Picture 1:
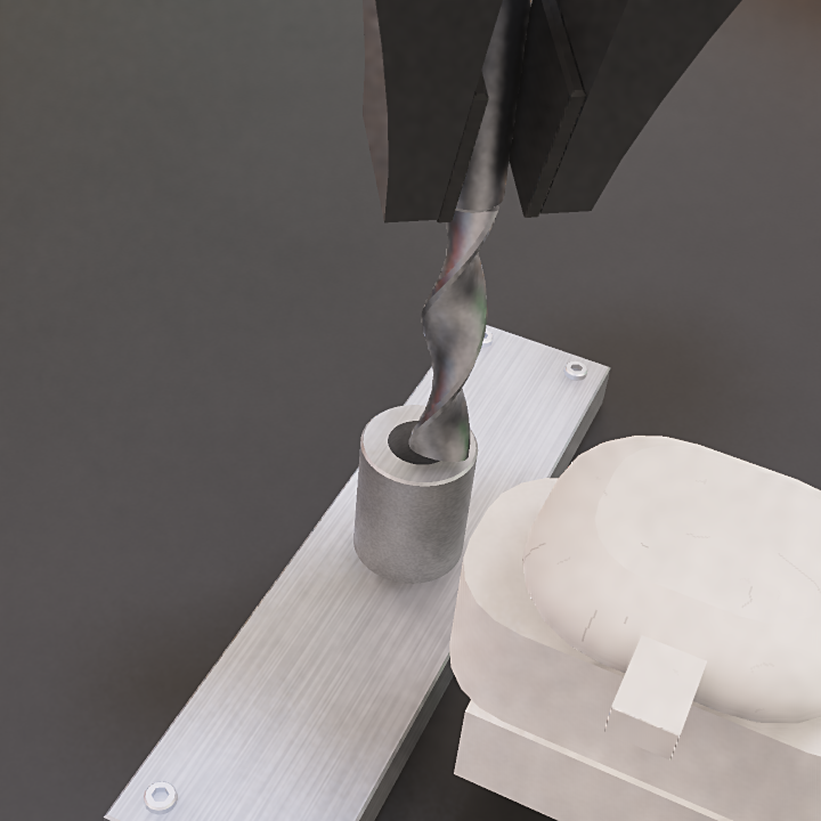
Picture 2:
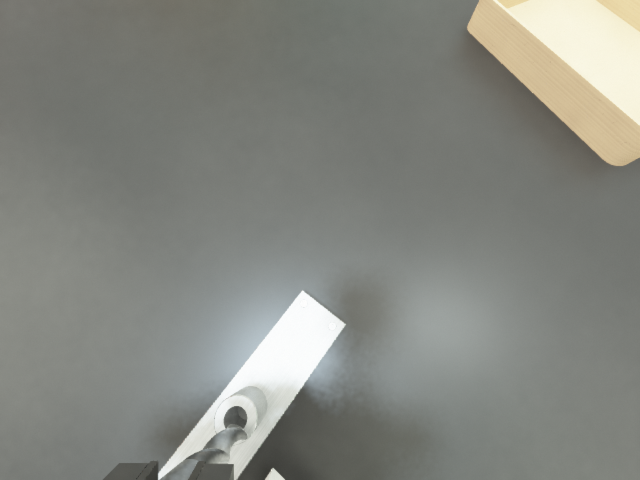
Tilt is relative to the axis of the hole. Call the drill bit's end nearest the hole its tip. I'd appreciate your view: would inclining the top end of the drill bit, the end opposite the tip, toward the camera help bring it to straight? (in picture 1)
Yes
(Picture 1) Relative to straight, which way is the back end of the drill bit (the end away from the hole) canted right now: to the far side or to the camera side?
Far side
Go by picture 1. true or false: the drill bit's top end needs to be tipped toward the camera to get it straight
true
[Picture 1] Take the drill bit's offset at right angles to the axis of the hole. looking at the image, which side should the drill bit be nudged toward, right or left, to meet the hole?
left
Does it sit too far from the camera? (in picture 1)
No.
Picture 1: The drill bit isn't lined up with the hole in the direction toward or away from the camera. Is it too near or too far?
Too near
